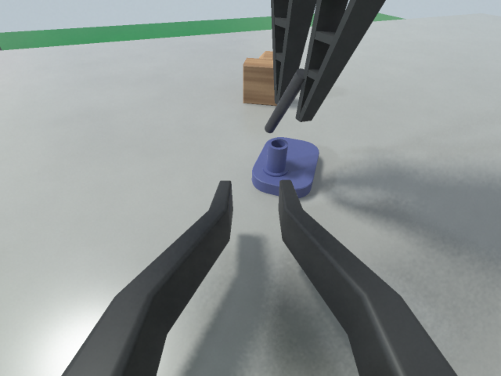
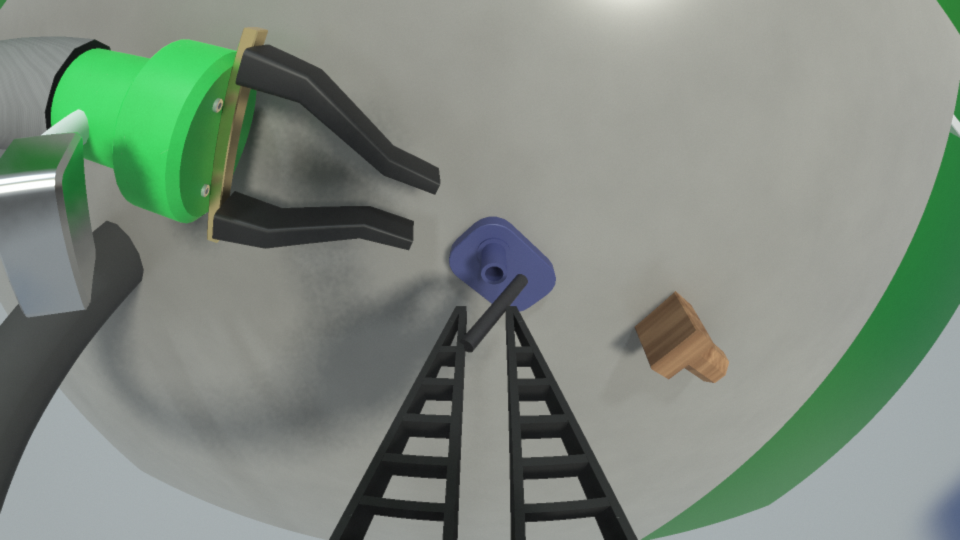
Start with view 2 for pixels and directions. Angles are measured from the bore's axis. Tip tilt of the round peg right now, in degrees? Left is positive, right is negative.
-30°
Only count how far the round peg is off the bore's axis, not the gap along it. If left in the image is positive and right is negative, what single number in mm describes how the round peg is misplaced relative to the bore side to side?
-11 mm
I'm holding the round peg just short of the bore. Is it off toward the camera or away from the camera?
It's off away from the camera.
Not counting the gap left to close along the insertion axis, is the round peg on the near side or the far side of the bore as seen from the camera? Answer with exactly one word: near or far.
far
